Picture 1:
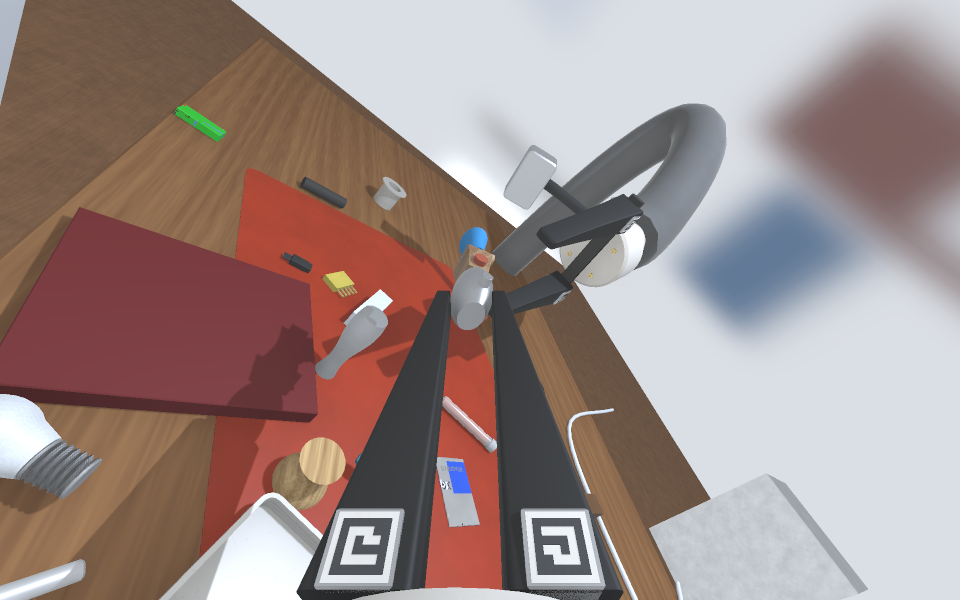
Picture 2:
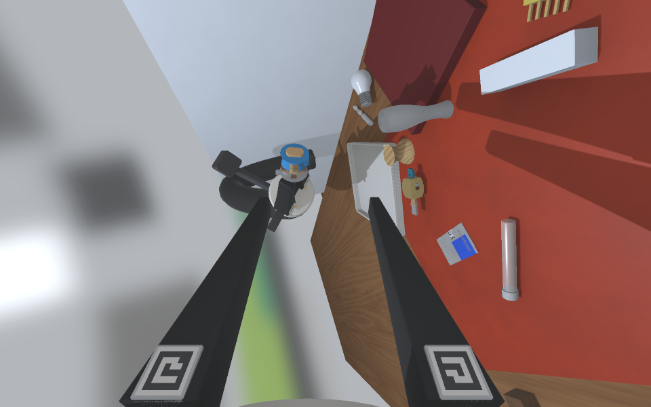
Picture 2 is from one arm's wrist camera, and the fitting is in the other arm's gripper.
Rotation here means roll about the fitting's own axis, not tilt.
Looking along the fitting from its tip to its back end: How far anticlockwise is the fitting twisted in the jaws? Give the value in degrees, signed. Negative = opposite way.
26

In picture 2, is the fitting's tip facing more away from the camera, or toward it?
Toward

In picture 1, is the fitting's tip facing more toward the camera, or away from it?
Away
